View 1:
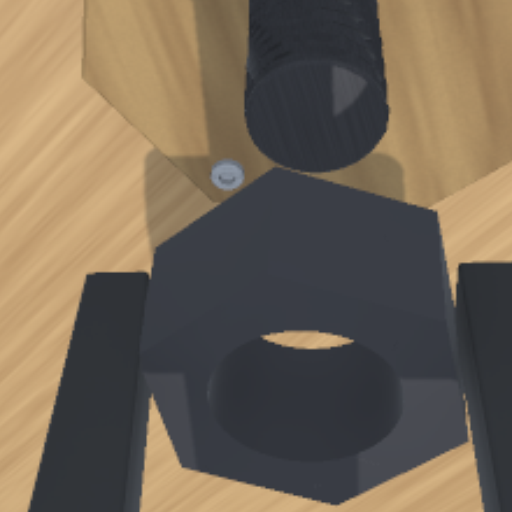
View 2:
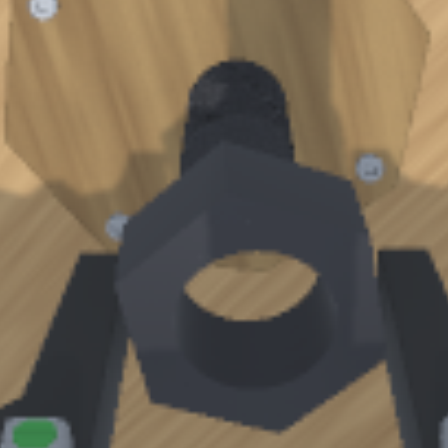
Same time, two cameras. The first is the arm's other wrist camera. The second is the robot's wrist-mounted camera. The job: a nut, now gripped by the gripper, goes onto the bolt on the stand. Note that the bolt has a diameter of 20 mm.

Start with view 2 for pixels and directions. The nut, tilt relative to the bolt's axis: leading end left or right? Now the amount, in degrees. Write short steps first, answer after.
Leading end at (248, 258)
10 mm back along its center line: (252, 295)
If it were straight, that would be at (249, 295)
The difference has a component of 2.8 px right
At about 7.53 px/mm, that's 2.8 / 7.53 = 0.4 mm
Its back end leans asin(0.4 / 10) = 2° that way, so its leading end points left
=> 2 deg left
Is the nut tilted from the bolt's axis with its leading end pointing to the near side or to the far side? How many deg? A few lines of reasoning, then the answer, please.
Leading end at (248, 258)
10 mm back along its center line: (252, 295)
If it were straight, that would be at (249, 295)
The difference has a component of 0.2 px to the near side
At about 6.45 px/mm, that's 0.2 / 6.45 = 0.0 mm
Its back end leans asin(0.0 / 10) = 0° that way
=> 0 deg
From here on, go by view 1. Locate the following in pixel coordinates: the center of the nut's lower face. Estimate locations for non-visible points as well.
(309, 287)
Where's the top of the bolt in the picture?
(316, 120)
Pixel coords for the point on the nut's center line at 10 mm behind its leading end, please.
(306, 350)
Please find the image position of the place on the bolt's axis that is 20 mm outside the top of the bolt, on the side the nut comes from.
(319, 216)
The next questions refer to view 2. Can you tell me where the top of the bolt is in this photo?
(237, 169)
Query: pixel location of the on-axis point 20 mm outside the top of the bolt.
(238, 223)
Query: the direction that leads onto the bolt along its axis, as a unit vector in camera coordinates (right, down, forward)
[-0.03, -0.54, 0.84]
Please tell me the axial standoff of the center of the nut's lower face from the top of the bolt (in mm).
32.0
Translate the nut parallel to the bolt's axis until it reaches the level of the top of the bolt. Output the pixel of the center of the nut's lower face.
(246, 167)
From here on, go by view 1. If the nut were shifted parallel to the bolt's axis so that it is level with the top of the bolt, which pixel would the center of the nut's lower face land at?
(306, 122)
